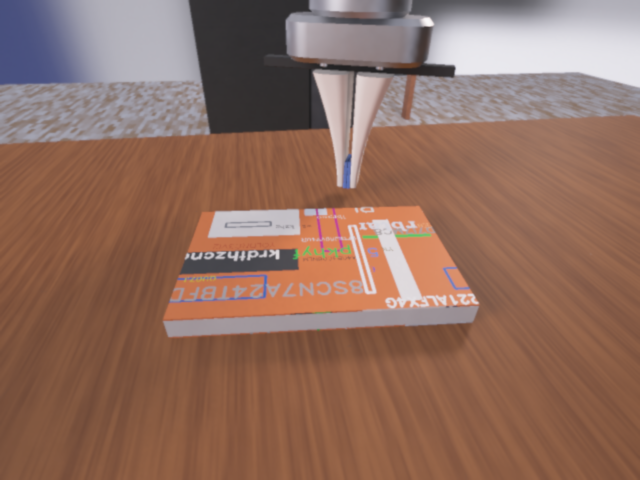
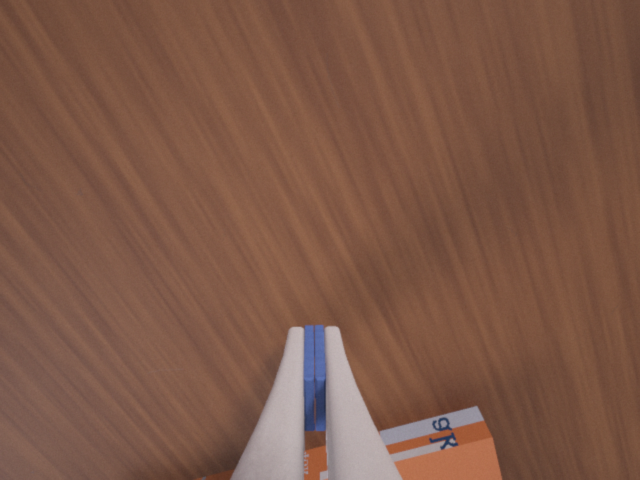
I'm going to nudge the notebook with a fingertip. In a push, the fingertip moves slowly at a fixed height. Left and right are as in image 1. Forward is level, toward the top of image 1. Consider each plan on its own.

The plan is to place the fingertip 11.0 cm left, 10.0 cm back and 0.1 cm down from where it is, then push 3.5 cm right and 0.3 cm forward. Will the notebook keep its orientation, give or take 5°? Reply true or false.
true

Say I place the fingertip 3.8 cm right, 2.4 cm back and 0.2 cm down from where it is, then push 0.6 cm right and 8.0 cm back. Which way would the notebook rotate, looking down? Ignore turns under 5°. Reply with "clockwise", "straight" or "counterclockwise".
clockwise

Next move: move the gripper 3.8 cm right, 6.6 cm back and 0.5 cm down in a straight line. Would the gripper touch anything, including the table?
Yes.
